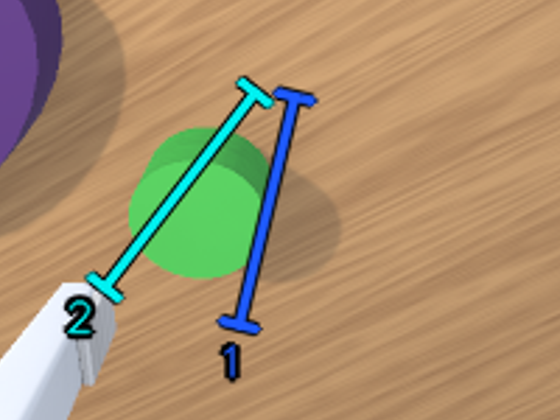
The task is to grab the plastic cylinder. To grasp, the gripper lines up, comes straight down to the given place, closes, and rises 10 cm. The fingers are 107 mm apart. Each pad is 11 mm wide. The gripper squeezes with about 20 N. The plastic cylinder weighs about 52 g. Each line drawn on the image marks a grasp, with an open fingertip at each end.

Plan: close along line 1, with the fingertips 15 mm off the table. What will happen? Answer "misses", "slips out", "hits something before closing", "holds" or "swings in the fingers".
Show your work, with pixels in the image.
Open fingertips: (239, 325) and (294, 96)
Way in: clear.
The fingers overlap it by 12 mm from their tips.
They meet a corner or a slope.
That's too steep for friction to hold.
Answer: slips out
